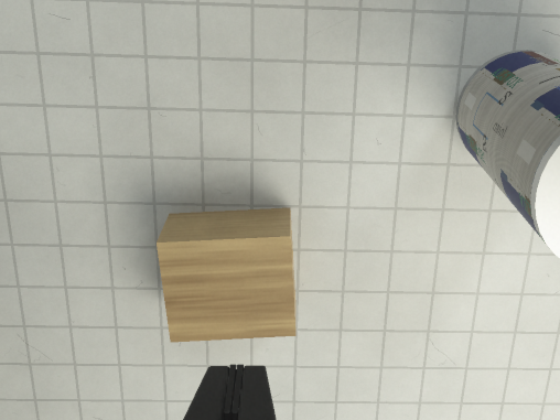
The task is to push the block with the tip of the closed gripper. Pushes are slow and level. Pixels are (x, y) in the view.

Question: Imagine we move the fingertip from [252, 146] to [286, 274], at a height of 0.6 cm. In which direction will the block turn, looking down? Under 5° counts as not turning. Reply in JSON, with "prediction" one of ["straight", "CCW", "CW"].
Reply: {"prediction": "CW"}
